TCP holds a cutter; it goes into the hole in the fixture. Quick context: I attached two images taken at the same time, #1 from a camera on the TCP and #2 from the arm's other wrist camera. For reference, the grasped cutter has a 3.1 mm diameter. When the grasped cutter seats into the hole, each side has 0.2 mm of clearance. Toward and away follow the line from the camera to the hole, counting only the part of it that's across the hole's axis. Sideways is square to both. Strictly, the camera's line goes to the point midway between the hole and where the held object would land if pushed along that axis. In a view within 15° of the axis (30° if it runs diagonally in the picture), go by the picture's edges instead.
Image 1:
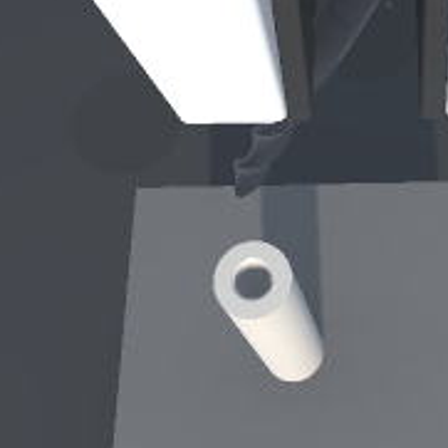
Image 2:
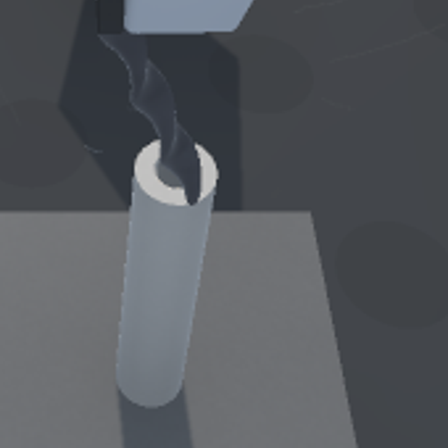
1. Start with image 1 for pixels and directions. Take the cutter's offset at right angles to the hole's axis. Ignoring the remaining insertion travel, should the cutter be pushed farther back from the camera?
No.
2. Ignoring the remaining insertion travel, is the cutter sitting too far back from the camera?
Yes.
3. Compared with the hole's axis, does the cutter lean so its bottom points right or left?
Left
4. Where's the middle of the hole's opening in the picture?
(252, 279)
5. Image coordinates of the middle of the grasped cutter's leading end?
(242, 182)
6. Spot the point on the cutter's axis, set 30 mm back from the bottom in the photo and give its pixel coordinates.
(332, 31)
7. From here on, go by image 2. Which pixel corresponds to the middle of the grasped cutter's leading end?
(193, 188)
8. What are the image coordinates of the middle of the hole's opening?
(175, 170)
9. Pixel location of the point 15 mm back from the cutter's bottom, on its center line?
(140, 74)
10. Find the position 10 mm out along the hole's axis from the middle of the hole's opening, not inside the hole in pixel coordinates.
(185, 96)
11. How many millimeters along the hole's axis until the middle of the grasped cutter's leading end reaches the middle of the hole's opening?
7.1 mm
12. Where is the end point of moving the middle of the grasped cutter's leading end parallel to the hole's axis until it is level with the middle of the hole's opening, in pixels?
(185, 239)
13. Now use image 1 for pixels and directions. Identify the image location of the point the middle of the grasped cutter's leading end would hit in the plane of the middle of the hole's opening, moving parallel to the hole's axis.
(253, 205)
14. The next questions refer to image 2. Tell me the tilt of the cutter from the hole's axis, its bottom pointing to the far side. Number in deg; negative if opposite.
6
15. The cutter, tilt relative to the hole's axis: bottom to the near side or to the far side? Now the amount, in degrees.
Far side, 6°
